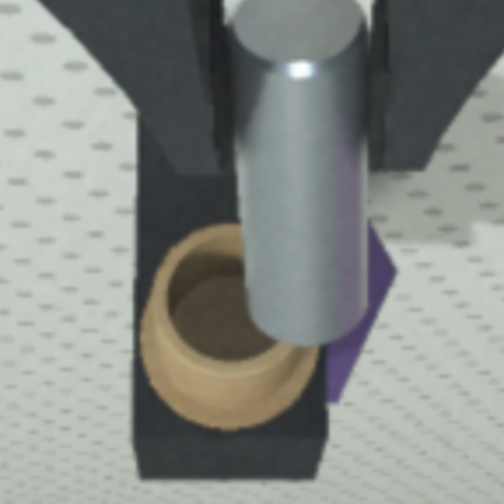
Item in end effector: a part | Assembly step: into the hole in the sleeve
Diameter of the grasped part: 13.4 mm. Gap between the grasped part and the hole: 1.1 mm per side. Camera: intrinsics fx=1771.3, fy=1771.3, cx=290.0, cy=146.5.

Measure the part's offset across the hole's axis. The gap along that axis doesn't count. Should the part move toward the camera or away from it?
away

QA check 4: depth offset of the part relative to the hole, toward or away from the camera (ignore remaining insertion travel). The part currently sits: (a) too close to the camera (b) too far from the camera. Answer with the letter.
a

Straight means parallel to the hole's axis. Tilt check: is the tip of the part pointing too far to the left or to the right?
right

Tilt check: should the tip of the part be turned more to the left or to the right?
left

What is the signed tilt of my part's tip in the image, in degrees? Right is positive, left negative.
6°

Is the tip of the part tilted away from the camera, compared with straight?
No

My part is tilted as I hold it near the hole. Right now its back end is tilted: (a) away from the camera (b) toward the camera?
a

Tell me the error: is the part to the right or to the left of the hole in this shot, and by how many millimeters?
To the right, 8.7 millimeters

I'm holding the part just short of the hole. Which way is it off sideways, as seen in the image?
Right.
